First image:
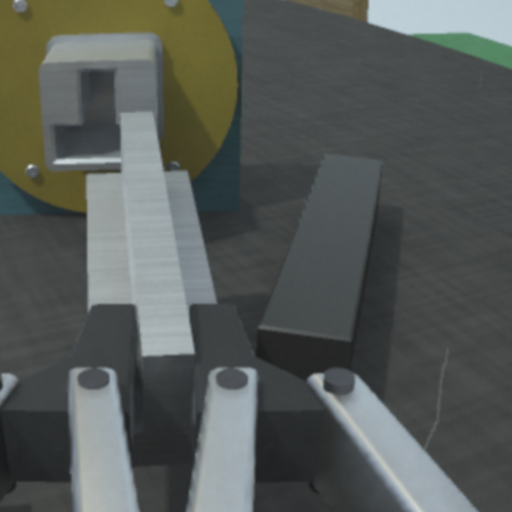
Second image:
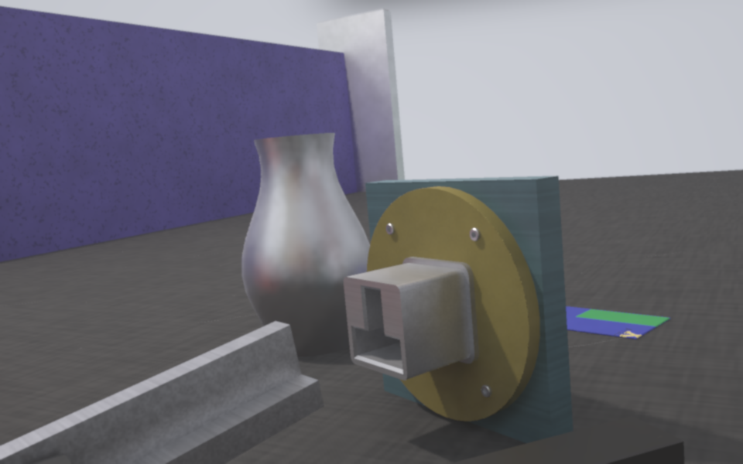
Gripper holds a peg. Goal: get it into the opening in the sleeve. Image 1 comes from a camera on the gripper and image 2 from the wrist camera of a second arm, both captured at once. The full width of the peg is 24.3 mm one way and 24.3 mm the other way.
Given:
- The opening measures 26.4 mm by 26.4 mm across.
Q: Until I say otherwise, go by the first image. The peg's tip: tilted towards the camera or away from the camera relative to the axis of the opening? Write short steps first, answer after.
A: If it were straight, the peg would be seen about 19° from end-on
It's seen about 27° from end-on
Its tail end leans 27 - 19 = 8° away from the camera, so its tip points towards the camera
Answer: towards
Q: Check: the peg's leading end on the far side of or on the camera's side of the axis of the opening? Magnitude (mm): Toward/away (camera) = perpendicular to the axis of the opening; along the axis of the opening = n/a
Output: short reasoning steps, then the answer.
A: The first image: tip at (137,158), opening at (98,116)
The second image: tip at (291,360), opening at (373,326)
Let g be the gap along the axis, d the offset away from the first image's camera, and s the offset to the right in the first image
s ≈ 11.7 mm
In the first image it looks 7.6 mm out along the axis: 0.29 g + 0.95 d - 0.08 s = 7.6
In the second image it looks 26.6 mm out along the axis: 0.82 g + 0.28 d - 0.49 s = 26.6
Solving: g = 40.6 mm, d = -3.4 mm
Answer: 3.4 mm to the camera's side
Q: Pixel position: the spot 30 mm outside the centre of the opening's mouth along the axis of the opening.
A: (90,149)
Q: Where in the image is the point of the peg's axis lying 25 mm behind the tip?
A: (143,211)
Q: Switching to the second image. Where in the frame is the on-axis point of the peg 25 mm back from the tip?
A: (219,396)
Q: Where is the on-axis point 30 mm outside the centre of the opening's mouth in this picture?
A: (300,347)
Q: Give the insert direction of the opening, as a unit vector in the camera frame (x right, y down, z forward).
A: [0.80, -0.14, 0.59]
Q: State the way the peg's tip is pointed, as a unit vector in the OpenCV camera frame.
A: [0.72, -0.29, 0.63]
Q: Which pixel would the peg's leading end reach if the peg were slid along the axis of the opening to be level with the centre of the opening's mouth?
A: (395,329)
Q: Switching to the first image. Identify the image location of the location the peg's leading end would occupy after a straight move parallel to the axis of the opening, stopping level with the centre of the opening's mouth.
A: (141,112)
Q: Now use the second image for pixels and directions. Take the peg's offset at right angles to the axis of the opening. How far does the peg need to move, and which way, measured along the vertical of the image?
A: 3.1 mm toward the top
